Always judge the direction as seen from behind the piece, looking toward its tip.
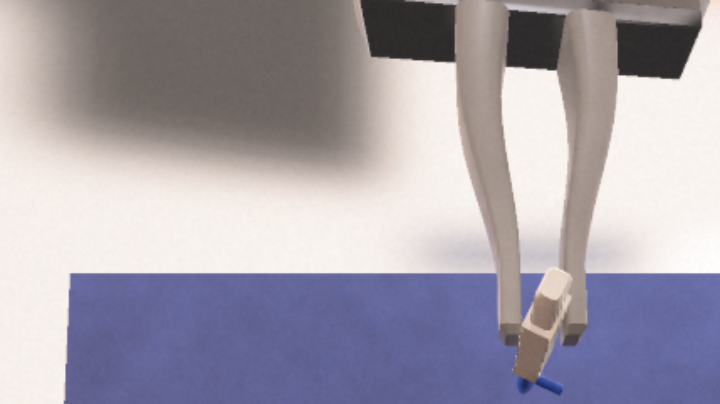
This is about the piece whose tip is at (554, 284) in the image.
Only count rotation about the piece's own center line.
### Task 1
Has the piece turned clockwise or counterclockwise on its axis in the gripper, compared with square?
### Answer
counterclockwise
